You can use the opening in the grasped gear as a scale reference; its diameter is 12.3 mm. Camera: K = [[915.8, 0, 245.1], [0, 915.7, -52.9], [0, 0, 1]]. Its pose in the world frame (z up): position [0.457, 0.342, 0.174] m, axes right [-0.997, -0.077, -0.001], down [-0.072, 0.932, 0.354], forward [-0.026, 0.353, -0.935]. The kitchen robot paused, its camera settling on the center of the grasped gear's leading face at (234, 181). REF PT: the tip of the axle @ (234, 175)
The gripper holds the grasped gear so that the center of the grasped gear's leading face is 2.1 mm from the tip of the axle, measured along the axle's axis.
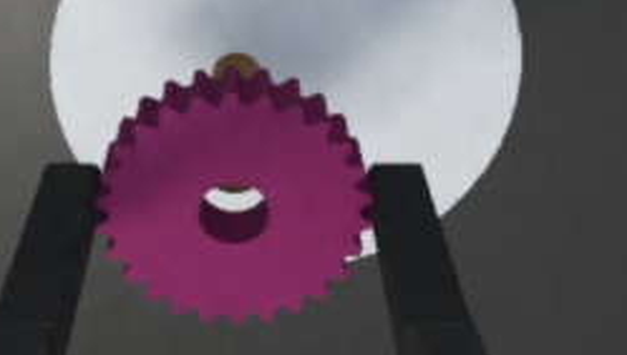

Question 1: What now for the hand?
It's lined up and straight, so slide it straight on.

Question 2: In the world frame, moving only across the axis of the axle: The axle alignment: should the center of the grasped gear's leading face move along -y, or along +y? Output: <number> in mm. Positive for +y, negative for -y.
0

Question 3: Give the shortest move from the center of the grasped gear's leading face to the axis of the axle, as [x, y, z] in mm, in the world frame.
[0.0, 0.0, 0.0]

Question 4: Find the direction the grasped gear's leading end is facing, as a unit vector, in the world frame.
[0.00, 0.00, -1.00]

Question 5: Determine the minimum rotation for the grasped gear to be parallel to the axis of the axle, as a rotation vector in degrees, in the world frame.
[0, 0, 0]
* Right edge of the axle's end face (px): (254, 175)
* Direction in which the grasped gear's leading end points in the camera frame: [0.00, -0.36, 0.93]
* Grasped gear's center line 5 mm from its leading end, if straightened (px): (234, 198)
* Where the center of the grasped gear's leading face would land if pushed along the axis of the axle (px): (234, 175)
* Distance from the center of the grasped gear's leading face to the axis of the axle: 0 mm
